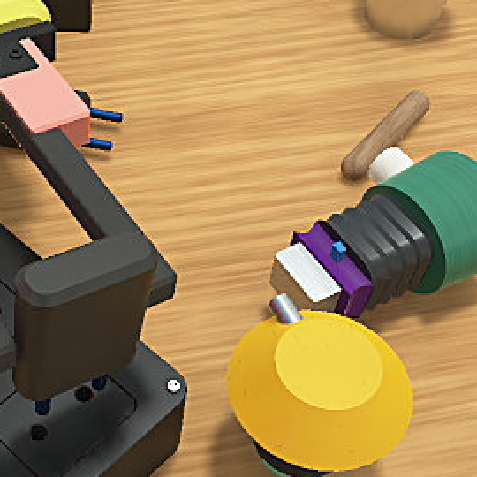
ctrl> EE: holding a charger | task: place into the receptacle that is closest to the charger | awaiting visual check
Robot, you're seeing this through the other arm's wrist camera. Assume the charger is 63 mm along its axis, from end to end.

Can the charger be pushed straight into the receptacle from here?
Not yet. Swing the charger's top 7° left, pivoting on its tip. Roll it 14° counterclockwise, as seen from its top. Shift the charger 3.4 mm left and 0.9 mm away from the camera. Then push it straight in.
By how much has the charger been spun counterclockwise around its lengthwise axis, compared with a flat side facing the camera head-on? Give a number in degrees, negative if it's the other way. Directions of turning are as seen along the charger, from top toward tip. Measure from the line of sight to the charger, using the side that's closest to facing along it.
35
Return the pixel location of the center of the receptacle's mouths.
(61, 412)
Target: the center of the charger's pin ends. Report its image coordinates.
(70, 397)
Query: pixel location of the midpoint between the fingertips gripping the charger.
(85, 327)
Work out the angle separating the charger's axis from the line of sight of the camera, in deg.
31
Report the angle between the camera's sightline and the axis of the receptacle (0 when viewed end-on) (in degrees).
29
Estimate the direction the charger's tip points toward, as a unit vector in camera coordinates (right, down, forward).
[-0.14, 0.58, 0.80]
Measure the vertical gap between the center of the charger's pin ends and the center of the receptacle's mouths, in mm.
10.1
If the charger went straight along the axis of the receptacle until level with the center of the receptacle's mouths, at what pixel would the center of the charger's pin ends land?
(72, 413)
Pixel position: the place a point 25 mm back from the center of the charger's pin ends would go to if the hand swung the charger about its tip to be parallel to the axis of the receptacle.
(66, 352)
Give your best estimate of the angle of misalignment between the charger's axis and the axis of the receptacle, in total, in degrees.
7
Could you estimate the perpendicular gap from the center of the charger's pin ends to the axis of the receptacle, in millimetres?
3.5
